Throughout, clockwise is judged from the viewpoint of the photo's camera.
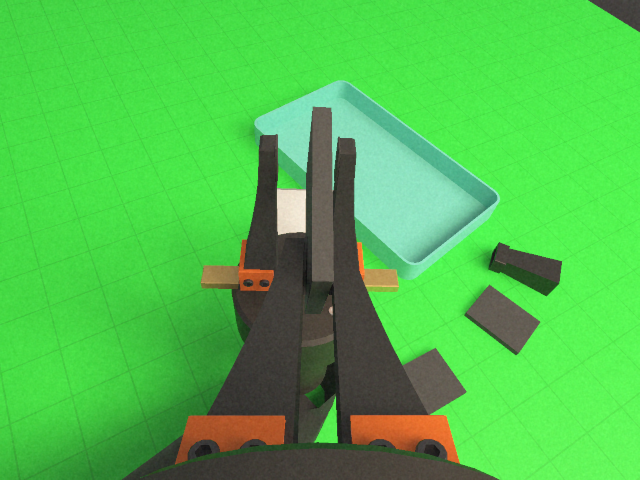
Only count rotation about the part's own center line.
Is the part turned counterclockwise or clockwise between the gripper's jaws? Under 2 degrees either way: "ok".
Clockwise
